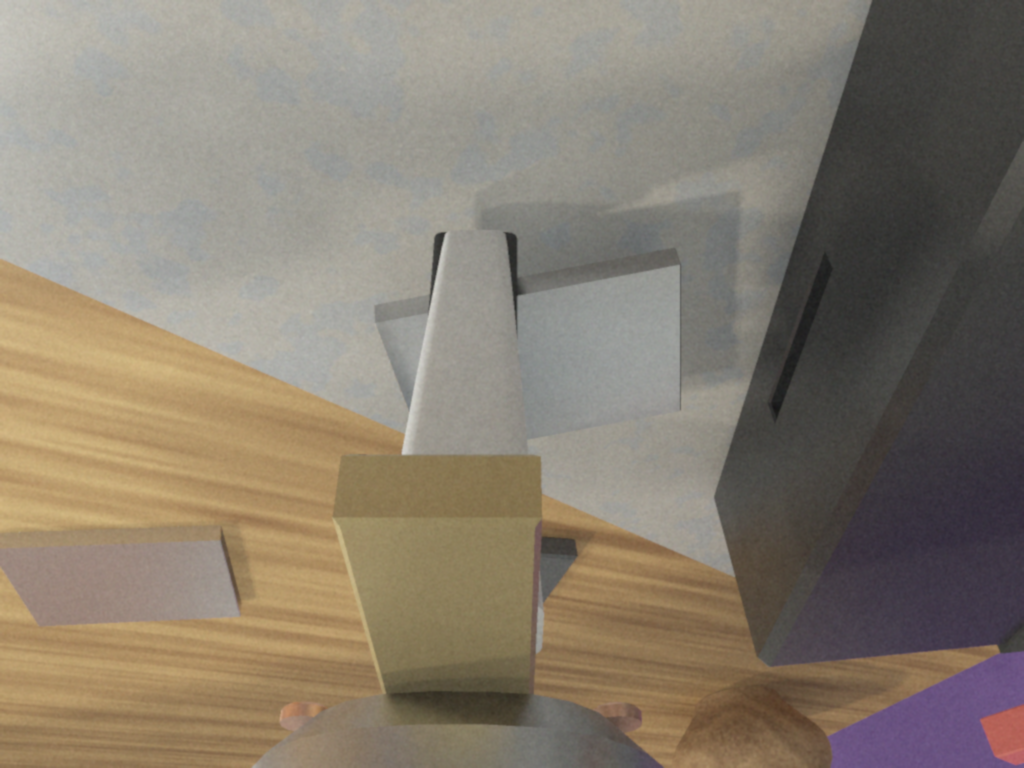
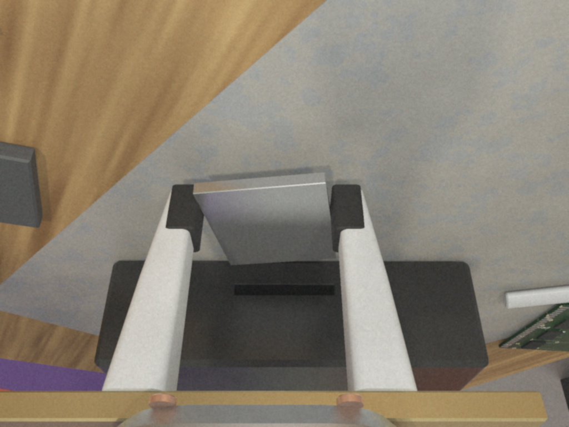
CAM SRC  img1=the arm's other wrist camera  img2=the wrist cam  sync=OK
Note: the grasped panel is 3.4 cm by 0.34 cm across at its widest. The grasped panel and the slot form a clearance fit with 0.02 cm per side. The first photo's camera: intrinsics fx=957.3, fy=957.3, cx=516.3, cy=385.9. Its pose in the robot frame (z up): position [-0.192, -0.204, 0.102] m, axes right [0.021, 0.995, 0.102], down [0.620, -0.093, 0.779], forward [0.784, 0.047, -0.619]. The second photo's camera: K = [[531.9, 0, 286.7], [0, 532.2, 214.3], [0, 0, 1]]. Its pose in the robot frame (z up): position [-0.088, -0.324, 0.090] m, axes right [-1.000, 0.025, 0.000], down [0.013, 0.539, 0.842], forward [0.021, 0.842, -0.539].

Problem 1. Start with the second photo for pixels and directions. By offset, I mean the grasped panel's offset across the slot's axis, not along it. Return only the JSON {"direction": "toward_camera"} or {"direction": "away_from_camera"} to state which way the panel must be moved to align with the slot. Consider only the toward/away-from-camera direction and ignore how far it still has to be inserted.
{"direction": "toward_camera"}
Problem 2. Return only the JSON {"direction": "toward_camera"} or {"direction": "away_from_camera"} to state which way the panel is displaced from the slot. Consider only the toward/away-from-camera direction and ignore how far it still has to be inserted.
{"direction": "away_from_camera"}
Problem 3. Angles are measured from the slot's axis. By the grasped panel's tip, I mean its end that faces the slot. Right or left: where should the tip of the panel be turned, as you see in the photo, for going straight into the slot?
left
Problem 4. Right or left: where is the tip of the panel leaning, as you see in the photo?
right
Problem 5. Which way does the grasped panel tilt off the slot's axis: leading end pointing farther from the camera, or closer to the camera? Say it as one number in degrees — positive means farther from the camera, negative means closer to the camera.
2
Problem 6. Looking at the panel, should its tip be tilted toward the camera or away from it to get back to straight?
toward
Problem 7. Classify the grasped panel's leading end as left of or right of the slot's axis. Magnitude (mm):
0.4 mm left
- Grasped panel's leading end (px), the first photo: (678, 336)
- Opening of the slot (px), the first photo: (796, 342)
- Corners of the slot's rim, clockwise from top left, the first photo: (822, 249), (831, 268), (774, 421), (768, 402)
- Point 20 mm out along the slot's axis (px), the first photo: (664, 352)
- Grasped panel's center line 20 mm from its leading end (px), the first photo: (548, 360)
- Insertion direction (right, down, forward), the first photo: [0.99, -0.07, 0.07]
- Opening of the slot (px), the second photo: (284, 289)
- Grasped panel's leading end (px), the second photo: (283, 257)
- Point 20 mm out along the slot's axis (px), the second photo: (284, 262)
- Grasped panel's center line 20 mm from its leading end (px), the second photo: (272, 226)
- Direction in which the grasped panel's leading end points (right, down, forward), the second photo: [0.14, 0.51, 0.85]
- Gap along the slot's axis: 17.2 mm
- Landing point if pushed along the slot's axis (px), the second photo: (283, 280)
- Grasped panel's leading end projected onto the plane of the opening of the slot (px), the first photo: (789, 328)
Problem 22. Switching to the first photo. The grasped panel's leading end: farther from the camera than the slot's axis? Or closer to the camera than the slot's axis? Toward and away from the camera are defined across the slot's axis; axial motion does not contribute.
Farther
